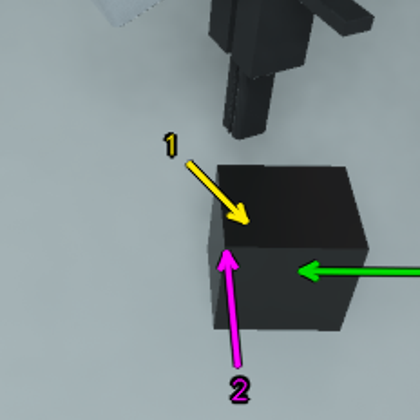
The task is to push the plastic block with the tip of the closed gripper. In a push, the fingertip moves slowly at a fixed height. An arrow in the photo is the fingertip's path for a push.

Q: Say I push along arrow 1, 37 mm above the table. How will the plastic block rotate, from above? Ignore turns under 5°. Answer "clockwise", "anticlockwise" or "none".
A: anticlockwise
